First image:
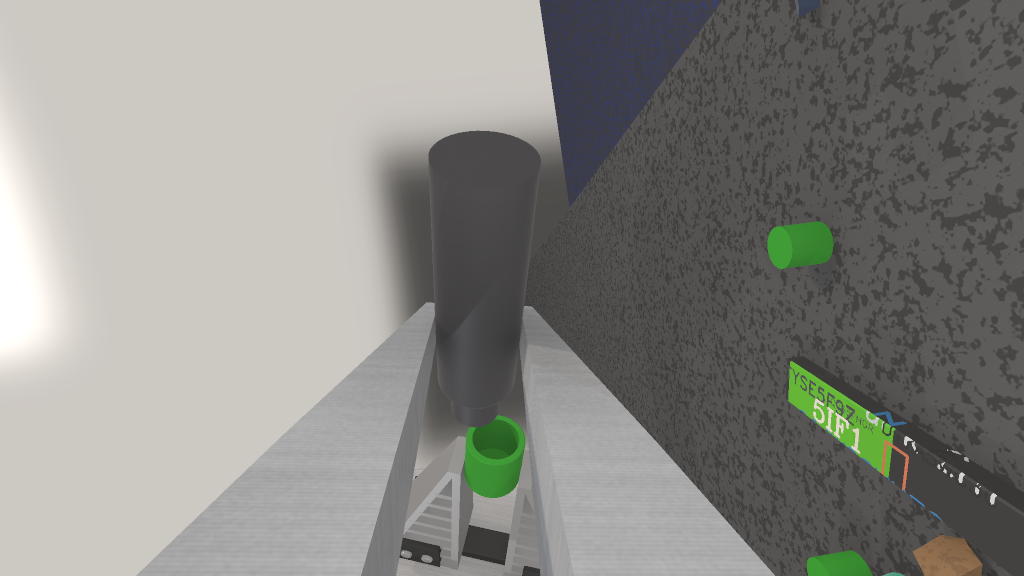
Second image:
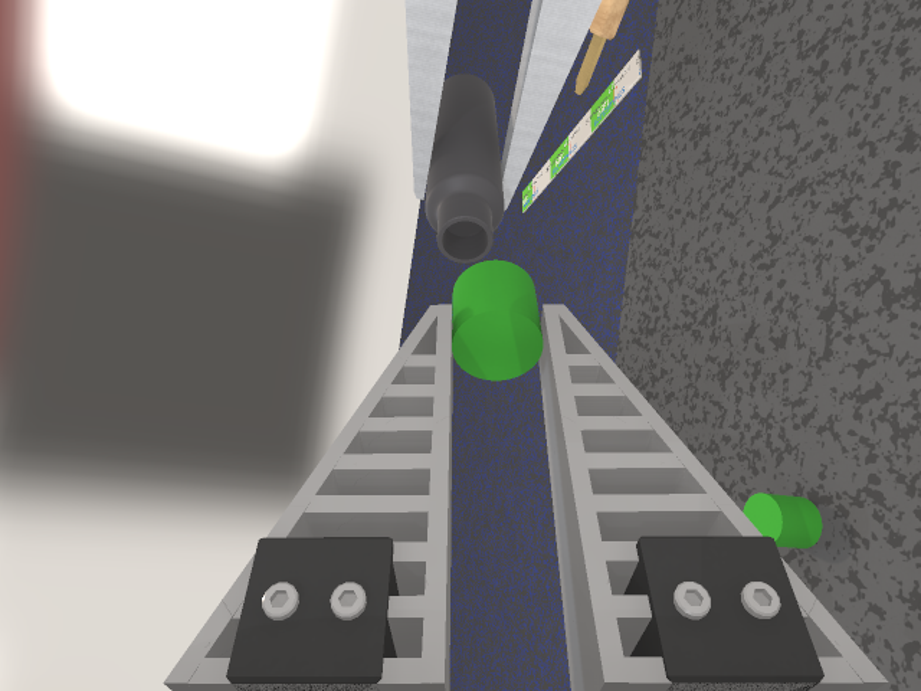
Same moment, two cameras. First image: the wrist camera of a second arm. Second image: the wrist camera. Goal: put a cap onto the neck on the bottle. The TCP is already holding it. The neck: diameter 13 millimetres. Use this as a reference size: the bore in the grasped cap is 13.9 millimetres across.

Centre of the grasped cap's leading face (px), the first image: [495, 438]
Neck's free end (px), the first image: [475, 406]
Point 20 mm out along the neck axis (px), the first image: [473, 446]
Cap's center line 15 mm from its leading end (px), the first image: [492, 467]
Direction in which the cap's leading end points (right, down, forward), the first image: [0.08, -0.77, -0.63]
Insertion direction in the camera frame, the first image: [0.07, -0.73, -0.68]
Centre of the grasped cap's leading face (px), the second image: [493, 294]
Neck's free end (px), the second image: [465, 240]
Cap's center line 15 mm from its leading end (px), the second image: [496, 338]
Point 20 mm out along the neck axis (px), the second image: [465, 296]
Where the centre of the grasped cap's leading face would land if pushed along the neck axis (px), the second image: [491, 248]
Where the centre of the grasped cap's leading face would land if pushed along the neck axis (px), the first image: [498, 405]
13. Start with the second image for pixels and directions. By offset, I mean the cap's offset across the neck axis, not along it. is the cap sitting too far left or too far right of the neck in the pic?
too far right
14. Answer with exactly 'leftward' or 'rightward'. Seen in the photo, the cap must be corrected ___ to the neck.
leftward
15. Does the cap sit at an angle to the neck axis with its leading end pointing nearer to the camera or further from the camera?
Further
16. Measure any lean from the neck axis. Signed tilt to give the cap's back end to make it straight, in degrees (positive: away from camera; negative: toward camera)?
+4°
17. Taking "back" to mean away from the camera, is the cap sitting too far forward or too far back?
too far back
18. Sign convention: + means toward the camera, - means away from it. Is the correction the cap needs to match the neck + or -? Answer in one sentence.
The correction is +.
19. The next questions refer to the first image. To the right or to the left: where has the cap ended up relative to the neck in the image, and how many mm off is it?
To the right, 6 mm
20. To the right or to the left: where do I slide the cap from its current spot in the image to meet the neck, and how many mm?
To the left, 6 mm
